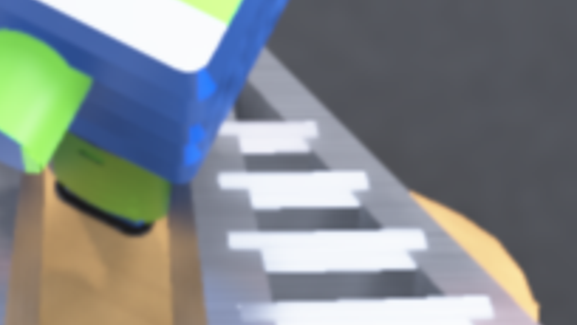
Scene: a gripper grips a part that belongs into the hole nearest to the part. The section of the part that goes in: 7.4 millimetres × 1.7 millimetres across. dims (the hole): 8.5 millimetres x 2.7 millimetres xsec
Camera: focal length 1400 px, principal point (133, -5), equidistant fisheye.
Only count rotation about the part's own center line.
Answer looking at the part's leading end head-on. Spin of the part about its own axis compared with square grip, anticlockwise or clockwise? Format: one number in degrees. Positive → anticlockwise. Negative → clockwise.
28
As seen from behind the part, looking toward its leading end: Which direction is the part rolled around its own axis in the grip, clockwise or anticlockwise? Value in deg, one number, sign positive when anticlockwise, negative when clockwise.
-28
